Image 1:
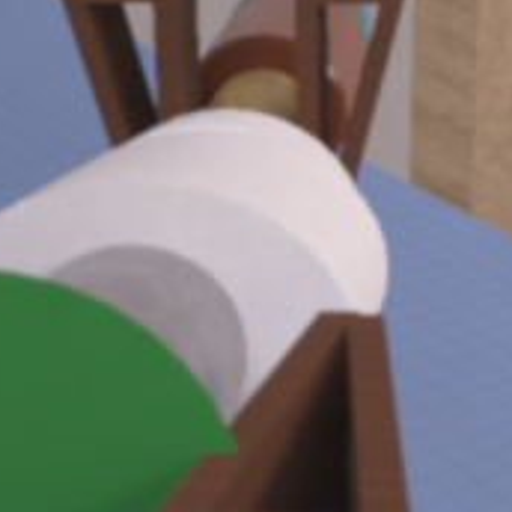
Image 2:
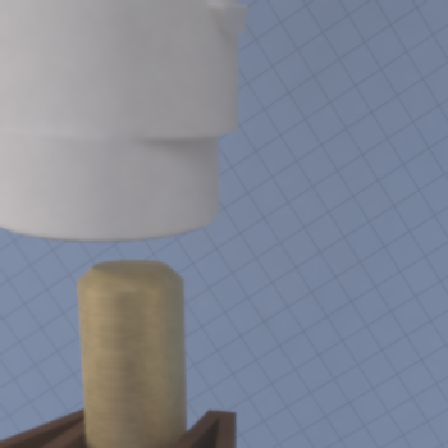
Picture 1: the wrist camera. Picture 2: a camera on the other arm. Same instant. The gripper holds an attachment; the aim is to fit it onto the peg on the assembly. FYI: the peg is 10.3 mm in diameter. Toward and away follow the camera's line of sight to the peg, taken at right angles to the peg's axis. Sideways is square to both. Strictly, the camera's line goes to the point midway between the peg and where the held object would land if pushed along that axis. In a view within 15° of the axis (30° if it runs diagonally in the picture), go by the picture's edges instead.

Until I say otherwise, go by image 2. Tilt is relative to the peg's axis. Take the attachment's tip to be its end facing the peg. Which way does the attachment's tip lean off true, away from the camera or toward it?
Away
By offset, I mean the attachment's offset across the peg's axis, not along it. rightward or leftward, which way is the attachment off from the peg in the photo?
leftward
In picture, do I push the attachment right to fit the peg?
Yes
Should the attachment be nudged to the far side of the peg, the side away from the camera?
No
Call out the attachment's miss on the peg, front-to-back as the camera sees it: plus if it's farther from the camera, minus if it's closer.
+0.7 mm
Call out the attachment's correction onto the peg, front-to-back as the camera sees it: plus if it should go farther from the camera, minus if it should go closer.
-0.7 mm
